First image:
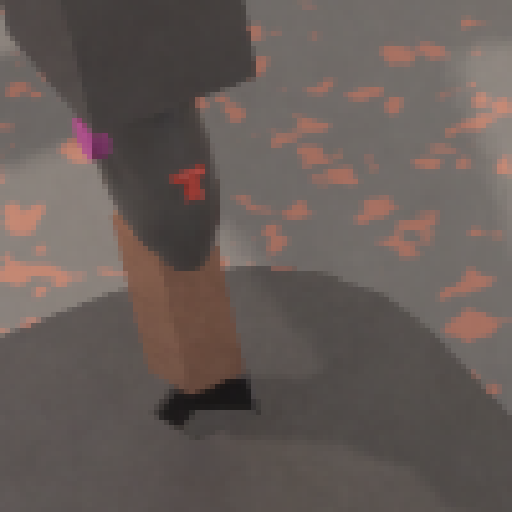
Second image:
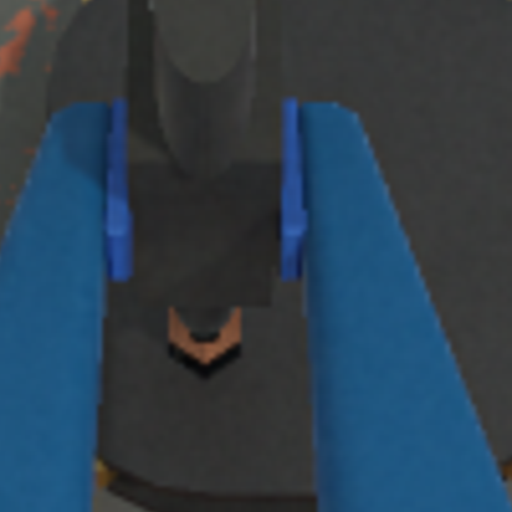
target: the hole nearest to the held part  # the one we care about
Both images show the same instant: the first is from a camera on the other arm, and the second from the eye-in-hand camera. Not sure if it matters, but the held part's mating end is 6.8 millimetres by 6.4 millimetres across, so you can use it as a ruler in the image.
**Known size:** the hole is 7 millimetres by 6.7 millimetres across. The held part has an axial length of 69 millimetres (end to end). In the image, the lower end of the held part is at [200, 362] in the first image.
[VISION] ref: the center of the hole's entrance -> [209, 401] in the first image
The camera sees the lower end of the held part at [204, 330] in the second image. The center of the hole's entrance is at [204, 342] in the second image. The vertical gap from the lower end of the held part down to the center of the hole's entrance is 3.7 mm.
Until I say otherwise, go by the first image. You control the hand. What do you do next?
It's lined up and straight, so guide it straight in.
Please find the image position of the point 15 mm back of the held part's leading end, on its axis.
[161, 190]
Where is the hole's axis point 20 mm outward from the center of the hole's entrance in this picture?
[157, 173]
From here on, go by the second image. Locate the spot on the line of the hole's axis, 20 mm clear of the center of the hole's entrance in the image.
[204, 270]
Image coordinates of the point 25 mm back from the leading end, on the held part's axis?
[204, 233]
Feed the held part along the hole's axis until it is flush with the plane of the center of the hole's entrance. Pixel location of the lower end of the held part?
[204, 342]
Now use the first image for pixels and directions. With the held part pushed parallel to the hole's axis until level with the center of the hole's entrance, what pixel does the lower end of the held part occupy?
[209, 401]
